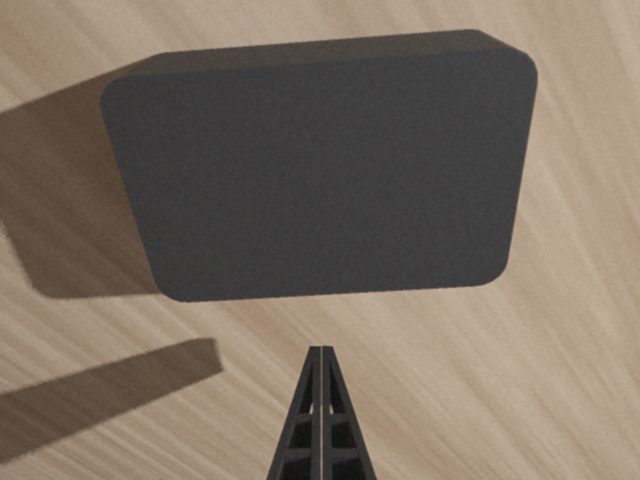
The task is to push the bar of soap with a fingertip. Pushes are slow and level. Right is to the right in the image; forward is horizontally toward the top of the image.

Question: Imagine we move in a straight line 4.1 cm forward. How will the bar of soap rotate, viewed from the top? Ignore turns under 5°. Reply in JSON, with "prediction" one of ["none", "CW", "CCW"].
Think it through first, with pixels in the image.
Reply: The push goes from (321, 365) to (322, 233).
In the image, it goes mostly up.
The center of mass is at (322, 172). Projected to the push's height, it's at (322, 185).
The push's line passes through the center of mass.
Pushing up, through the center of mass, slides it with almost no turn.
Answer: {"prediction": "none"}

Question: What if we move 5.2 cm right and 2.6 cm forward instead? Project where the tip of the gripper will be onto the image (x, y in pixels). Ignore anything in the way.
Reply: (540, 287)

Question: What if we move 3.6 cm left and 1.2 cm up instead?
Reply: (173, 400)

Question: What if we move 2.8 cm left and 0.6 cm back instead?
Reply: (217, 379)

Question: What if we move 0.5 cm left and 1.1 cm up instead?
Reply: (301, 398)

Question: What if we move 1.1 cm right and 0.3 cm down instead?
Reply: (360, 356)
